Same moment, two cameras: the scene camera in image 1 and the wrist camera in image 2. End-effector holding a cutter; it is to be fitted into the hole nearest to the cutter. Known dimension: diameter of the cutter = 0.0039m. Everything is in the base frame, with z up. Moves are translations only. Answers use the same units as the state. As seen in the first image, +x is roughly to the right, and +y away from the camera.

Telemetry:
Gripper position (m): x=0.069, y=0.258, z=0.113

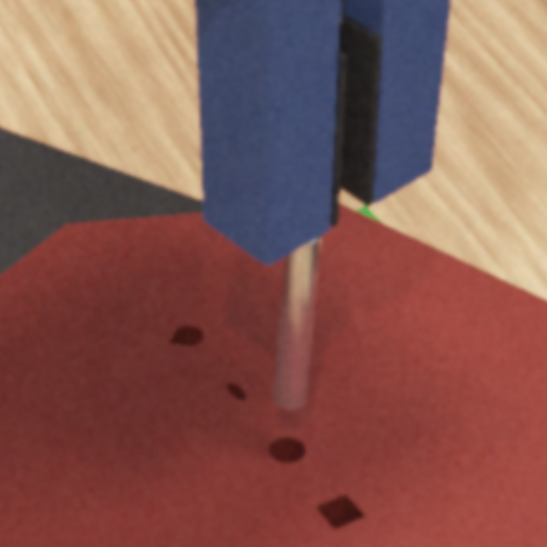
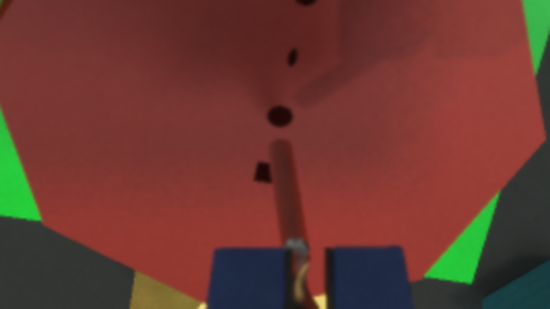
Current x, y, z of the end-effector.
x=0.069, y=0.258, z=0.113
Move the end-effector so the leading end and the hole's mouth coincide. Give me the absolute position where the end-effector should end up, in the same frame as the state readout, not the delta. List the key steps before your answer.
Now at x=0.069, y=0.258, z=0.113
Move by x=0.000, y=0.000, z=-0.008
x: 0.069 + 0.000 = 0.069
y: 0.258 + 0.000 = 0.258
z: 0.113 - 0.008 = 0.105
Answer: x=0.069, y=0.258, z=0.105
